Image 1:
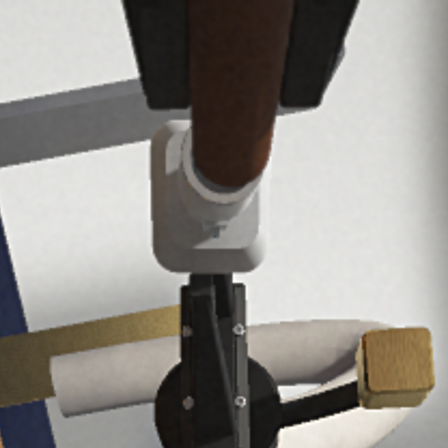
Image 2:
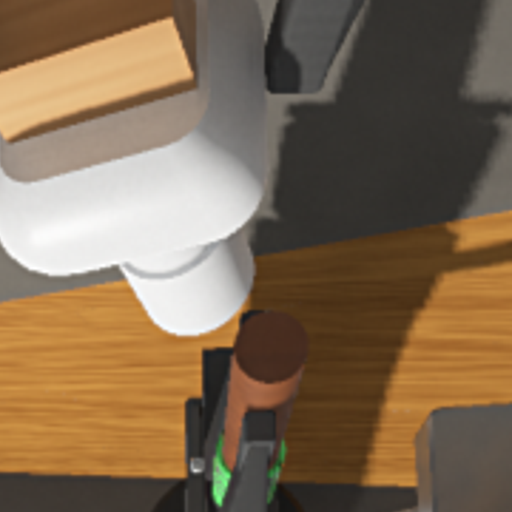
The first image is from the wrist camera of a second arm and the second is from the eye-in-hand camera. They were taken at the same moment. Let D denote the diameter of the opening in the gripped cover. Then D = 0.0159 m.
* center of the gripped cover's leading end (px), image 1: [224, 157]
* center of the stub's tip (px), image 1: [231, 148]
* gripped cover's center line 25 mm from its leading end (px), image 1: [214, 185]
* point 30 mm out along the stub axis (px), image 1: [226, 224]
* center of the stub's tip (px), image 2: [271, 347]
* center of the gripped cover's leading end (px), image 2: [198, 281]
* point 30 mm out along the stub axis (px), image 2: [285, 272]
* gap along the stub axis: 28.7 mm
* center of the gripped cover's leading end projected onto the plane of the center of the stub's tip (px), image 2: [196, 350]
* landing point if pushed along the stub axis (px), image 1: [228, 70]

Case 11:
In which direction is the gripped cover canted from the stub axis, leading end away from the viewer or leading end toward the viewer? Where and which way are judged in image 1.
toward

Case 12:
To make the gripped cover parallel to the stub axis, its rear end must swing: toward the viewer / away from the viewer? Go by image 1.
toward

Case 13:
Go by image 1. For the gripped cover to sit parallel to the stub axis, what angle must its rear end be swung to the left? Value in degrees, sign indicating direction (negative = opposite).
-5.1

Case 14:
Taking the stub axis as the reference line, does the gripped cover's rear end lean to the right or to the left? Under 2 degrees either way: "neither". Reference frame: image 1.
left

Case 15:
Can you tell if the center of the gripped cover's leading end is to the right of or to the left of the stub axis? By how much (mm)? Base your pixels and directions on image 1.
left, 1.4 mm

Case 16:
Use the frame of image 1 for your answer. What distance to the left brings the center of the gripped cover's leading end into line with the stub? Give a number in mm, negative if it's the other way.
-1.4

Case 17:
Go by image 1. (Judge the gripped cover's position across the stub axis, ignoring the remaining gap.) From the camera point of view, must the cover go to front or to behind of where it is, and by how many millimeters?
To front, 15.3 mm

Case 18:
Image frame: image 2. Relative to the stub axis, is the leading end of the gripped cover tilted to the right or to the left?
right

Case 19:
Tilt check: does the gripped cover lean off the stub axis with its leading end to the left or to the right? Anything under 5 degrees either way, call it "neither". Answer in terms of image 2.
right
